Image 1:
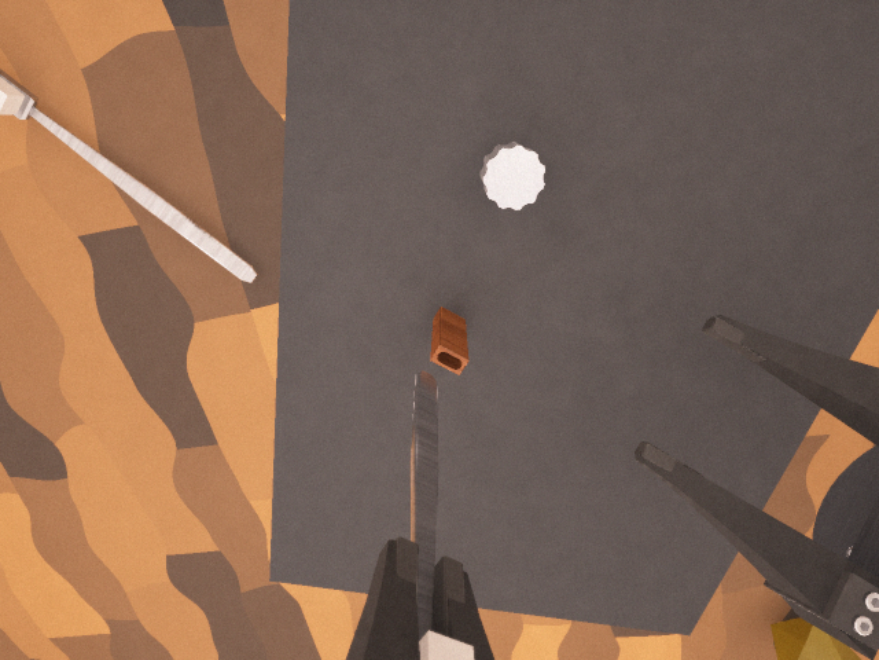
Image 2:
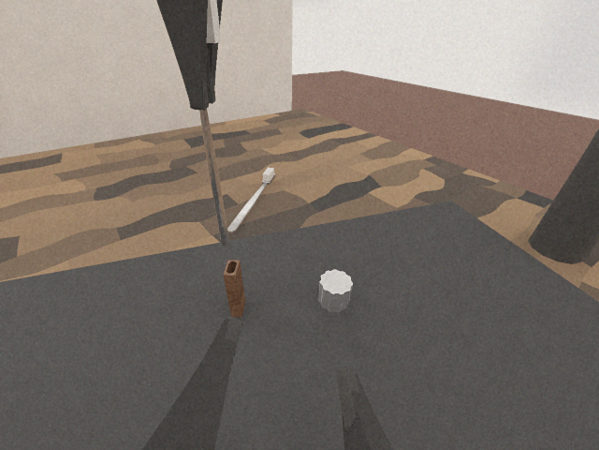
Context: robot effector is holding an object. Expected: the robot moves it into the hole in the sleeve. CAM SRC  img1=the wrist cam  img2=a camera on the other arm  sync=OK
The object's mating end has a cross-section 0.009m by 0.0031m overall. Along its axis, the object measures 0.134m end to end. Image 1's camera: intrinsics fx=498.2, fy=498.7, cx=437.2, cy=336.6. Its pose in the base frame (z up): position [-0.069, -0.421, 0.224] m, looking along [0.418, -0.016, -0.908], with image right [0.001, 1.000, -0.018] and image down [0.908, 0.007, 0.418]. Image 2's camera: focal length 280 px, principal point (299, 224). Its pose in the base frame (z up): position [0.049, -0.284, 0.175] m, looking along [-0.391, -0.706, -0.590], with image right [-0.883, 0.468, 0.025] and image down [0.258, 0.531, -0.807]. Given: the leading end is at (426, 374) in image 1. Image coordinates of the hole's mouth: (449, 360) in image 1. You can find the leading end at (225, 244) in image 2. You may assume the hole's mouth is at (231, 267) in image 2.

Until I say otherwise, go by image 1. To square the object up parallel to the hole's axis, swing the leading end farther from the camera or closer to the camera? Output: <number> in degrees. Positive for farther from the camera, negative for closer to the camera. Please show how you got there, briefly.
If it were straight, the object would be seen about 29° from end-on
It's seen about 29° from end-on
Its back end leans 29 - 29 = 0°
Answer: 0
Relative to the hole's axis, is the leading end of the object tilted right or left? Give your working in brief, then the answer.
Leading end at (426, 374)
50 mm back along its center line: (424, 458)
If it were straight, that would be at (419, 457)
The difference has a component of 5.0 px right
At about 3.4 px/mm, that's 5.0 / 3.4 = 1.5 mm
Its back end leans asin(1.5 / 50) = 2° that way, so its leading end points left
Answer: Left
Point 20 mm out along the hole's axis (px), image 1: (449, 385)
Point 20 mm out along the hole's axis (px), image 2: (227, 243)
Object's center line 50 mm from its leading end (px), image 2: (214, 175)
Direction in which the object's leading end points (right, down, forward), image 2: [-0.03, 0.79, 0.61]
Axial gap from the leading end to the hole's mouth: 12.4 mm
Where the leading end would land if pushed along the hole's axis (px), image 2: (228, 258)
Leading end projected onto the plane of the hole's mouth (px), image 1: (427, 359)
